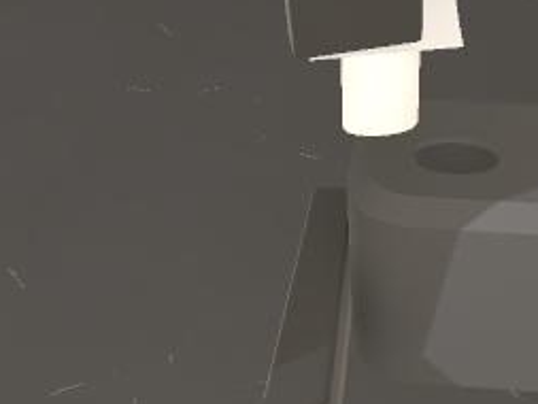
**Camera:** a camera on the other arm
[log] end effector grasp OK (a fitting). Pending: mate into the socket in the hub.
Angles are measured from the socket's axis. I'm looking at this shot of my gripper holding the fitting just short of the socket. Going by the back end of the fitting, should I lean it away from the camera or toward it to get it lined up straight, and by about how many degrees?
Toward the camera, 8°
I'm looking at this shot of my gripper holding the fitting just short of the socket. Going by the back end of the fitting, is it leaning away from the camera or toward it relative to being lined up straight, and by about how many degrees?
Away from the camera, 8°
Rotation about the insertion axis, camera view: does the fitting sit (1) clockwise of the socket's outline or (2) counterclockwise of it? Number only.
2
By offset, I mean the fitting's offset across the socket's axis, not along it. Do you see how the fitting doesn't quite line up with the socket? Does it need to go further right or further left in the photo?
It needs to go further right.
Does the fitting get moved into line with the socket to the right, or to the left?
right
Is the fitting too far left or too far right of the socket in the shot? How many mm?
Left, 8 mm
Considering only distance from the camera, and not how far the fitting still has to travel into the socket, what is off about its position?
It is too close to the camera
